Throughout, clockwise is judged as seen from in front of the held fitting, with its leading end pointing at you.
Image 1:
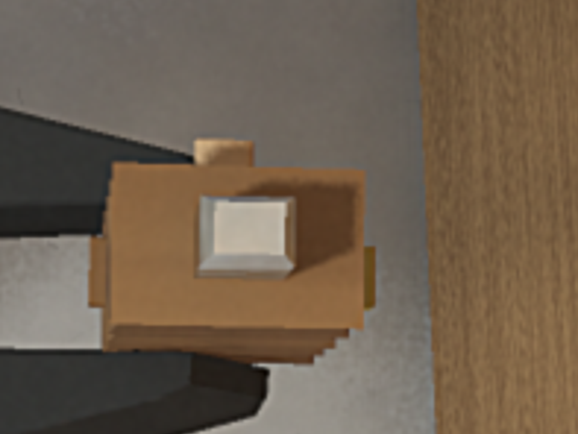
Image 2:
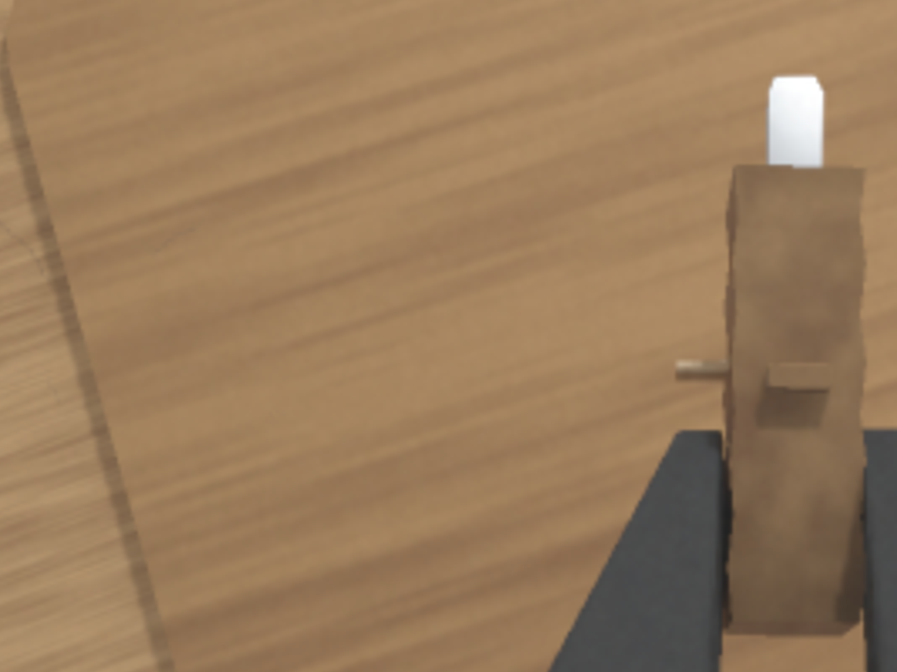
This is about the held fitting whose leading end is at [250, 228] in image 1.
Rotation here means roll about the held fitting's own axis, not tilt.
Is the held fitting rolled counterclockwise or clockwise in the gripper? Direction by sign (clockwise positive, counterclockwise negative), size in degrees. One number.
-4
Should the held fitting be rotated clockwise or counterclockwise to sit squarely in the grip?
clockwise
